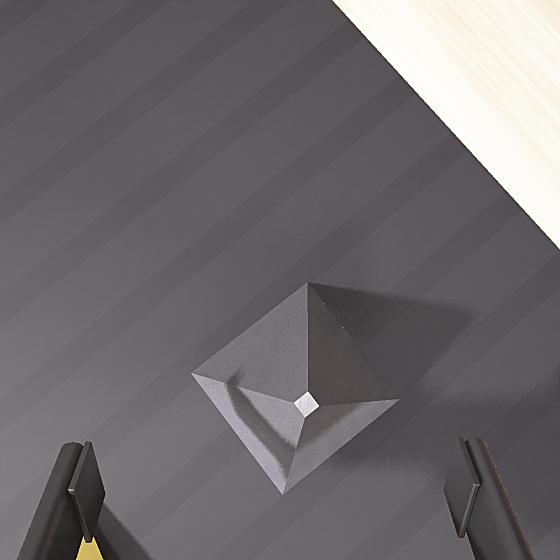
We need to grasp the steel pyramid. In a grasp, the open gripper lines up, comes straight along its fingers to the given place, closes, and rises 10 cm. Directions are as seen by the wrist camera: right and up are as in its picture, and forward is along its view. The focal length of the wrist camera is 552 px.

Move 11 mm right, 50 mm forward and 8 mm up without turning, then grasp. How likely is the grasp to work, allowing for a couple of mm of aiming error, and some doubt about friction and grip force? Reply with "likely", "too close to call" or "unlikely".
unlikely
